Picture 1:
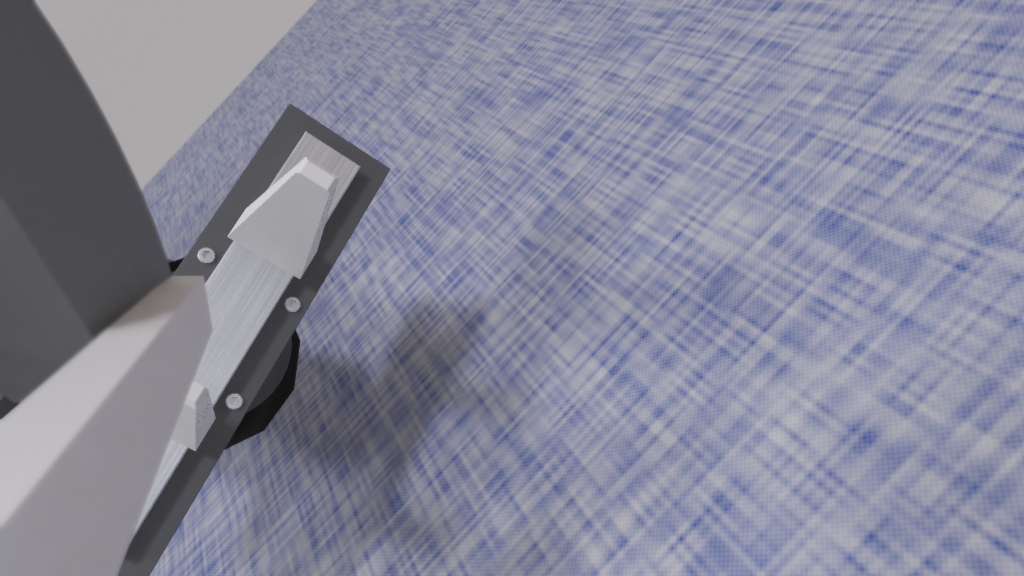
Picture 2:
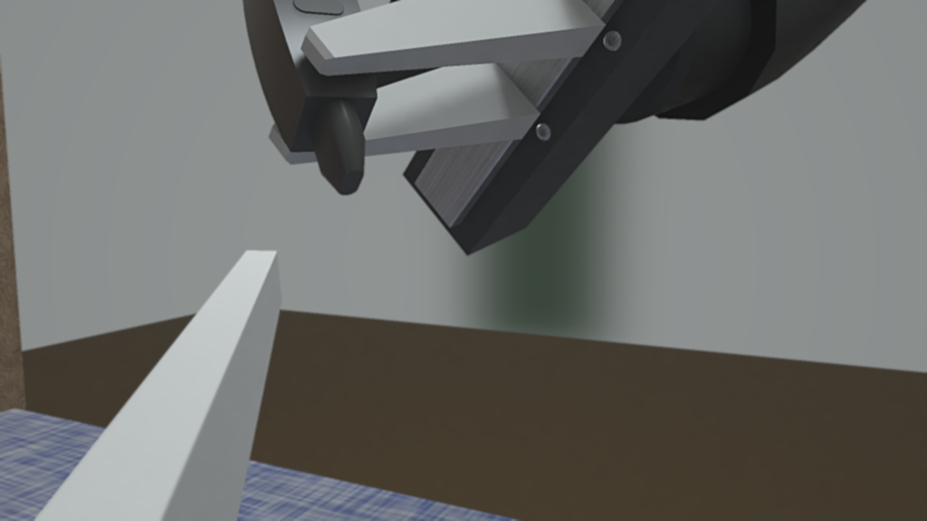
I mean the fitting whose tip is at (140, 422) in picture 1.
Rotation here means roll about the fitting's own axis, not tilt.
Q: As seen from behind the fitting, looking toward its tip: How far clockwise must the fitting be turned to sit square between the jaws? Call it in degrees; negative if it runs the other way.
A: -6

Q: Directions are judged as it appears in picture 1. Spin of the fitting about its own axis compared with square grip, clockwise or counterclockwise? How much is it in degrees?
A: clockwise, 6 degrees

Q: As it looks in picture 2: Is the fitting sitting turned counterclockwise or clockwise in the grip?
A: counterclockwise

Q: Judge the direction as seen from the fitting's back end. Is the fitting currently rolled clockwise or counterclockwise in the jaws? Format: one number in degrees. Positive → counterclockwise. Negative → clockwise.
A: -6
